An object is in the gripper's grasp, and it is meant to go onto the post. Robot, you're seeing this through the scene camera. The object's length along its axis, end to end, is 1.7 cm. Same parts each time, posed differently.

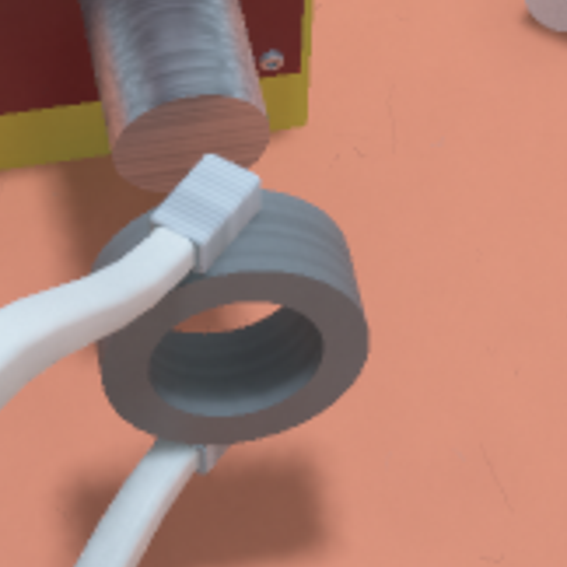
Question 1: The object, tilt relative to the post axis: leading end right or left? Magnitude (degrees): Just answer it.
right, 1 degree
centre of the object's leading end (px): (218, 276)
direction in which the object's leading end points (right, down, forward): [-0.14, -0.74, 0.66]

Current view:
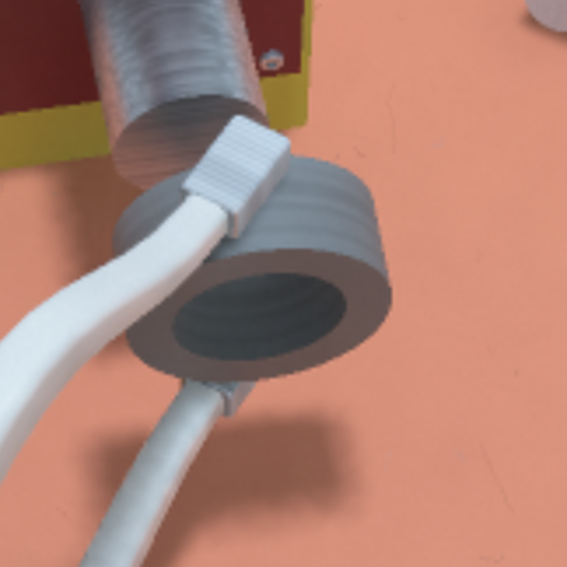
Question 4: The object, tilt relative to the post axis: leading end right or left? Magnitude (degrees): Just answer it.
right, 3 degrees
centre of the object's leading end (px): (243, 224)
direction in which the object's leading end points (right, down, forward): [-0.13, -0.85, 0.51]

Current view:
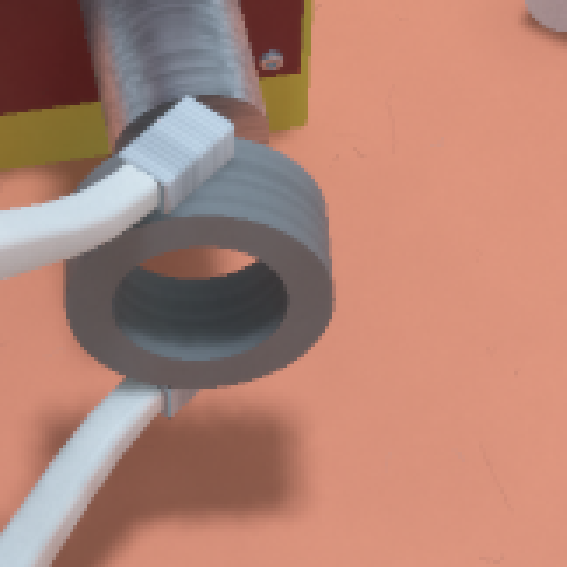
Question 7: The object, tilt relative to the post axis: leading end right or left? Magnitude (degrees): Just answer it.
right, 7 degrees
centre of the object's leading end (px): (196, 222)
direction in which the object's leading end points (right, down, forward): [-0.02, -0.74, 0.67]
